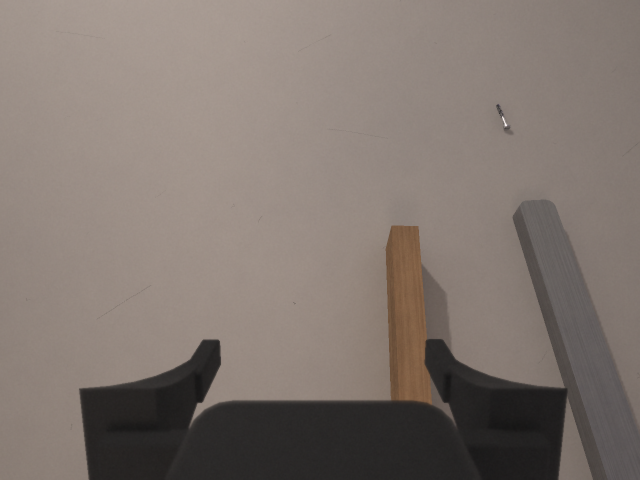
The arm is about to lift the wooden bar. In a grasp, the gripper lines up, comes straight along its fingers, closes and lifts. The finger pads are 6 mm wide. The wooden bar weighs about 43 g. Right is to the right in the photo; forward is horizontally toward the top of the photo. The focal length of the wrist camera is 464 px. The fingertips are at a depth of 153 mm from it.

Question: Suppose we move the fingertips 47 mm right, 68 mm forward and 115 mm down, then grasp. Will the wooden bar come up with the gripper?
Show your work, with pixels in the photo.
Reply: Open fingertips: (344, 295) and (453, 295)
Their height above the table: 12 mm
Way in: clear.
The fingers overlap it by 27 mm from their tips.
Width at the pads: 16 mm
Once gripped, the pads press on it head-on.
Weight: about 43 g
Center of mass: (406, 340)
The pads can hold that.
Answer: Yes.
